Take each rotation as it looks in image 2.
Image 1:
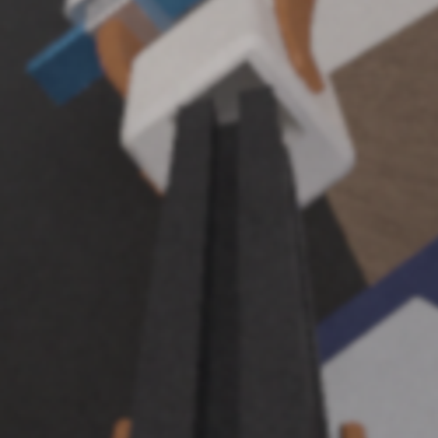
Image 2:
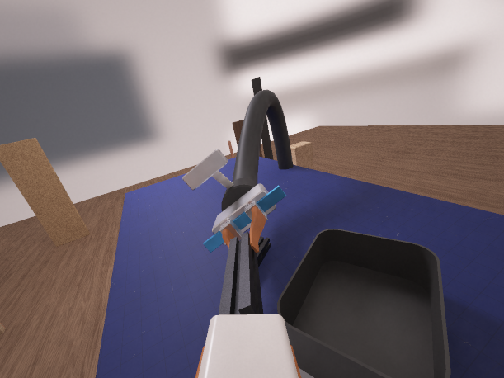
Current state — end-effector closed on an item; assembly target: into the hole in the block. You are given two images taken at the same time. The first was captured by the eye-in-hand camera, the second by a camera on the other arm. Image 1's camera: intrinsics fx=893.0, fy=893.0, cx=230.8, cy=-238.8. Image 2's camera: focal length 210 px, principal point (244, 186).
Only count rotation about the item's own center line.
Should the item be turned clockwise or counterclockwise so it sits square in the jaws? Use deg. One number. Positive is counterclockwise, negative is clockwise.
13.5
